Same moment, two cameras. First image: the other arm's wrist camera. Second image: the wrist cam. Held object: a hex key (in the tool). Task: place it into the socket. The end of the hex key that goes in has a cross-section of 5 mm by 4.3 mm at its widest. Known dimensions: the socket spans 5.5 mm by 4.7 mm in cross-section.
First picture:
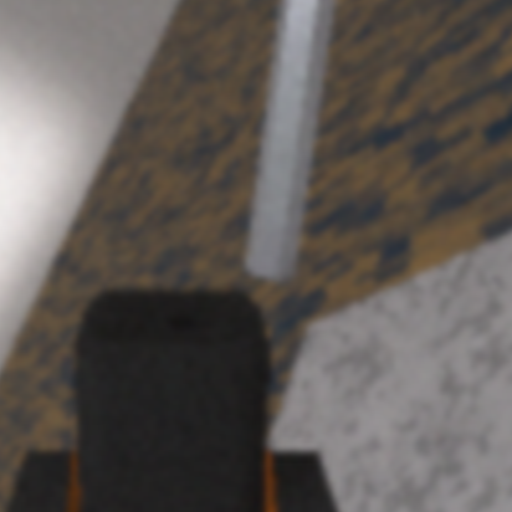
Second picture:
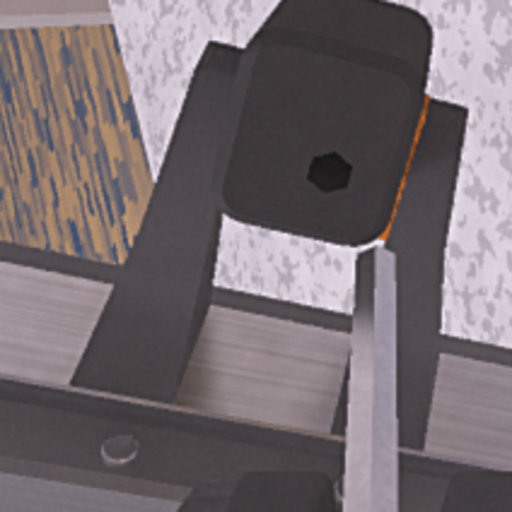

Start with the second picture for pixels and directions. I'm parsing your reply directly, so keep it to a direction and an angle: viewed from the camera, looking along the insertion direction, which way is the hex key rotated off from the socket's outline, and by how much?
counterclockwise 13°
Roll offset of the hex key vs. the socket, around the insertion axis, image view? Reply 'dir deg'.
ccw 13
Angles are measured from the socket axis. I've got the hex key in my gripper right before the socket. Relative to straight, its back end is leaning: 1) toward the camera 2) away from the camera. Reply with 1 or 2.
2
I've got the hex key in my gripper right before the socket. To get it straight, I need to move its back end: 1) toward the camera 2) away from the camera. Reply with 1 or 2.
1
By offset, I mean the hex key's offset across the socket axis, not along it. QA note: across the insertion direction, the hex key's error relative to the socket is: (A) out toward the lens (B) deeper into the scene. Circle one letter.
B
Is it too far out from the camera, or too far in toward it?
Too far out from the camera, 6.8 mm.
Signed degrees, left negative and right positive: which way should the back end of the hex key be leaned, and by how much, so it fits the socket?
-5°
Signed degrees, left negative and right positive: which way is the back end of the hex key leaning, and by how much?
+5°
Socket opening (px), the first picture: [192, 320]
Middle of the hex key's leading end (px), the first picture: [269, 274]
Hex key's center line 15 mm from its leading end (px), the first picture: [290, 125]
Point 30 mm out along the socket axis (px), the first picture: [194, 32]
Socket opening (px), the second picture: [329, 172]
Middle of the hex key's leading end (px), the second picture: [375, 262]
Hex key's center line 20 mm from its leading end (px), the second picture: [373, 363]
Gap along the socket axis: 6.9 mm
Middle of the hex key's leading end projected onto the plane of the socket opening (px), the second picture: [380, 239]
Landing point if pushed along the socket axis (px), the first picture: [266, 338]
